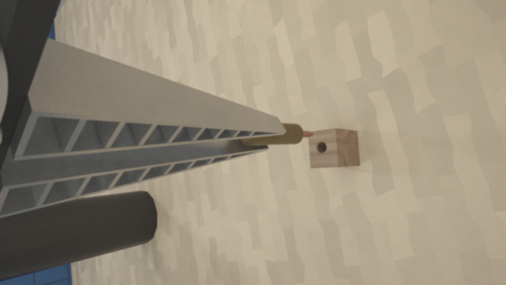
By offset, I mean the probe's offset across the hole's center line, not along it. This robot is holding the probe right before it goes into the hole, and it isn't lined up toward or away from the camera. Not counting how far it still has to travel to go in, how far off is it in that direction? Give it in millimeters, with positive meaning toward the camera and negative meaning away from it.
-2.0 mm
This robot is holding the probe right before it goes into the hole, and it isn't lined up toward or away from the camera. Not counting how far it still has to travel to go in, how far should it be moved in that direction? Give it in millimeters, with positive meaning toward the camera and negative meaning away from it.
+2.0 mm
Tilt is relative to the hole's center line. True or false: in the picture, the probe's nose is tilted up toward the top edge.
True
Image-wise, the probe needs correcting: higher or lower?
Lower
